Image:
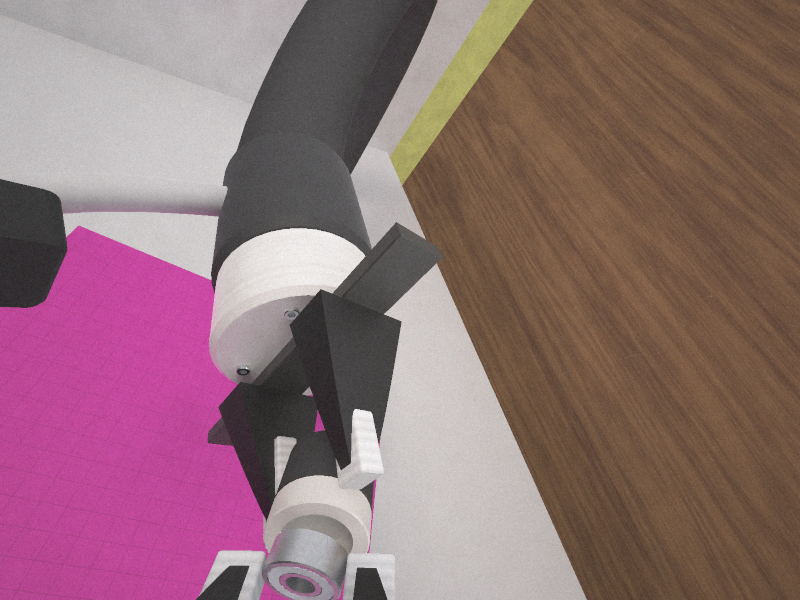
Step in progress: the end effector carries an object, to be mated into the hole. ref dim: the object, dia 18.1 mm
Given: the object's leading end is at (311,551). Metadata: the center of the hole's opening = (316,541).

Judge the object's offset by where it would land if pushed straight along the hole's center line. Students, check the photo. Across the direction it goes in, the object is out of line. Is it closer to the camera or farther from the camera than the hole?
Closer
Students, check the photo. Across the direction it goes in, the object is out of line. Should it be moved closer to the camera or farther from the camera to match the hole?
Farther
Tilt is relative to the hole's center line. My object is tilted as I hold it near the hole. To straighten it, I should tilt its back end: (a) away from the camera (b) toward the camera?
b
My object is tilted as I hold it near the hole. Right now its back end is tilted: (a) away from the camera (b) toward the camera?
a
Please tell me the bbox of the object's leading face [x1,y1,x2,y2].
[274, 528, 348, 572]
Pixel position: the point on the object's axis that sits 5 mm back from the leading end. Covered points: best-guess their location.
(303,574)
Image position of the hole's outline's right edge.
(352,547)
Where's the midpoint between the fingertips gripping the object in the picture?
(307,561)
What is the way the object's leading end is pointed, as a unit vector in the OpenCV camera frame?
[0.15, -0.49, 0.86]
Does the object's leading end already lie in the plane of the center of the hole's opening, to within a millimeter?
No
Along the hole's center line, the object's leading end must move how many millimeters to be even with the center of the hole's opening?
6.2 mm
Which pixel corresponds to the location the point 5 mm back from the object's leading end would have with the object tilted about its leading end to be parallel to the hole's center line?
(307,572)
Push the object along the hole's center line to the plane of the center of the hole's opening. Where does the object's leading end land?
(316,527)
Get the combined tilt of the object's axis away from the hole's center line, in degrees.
12.8°
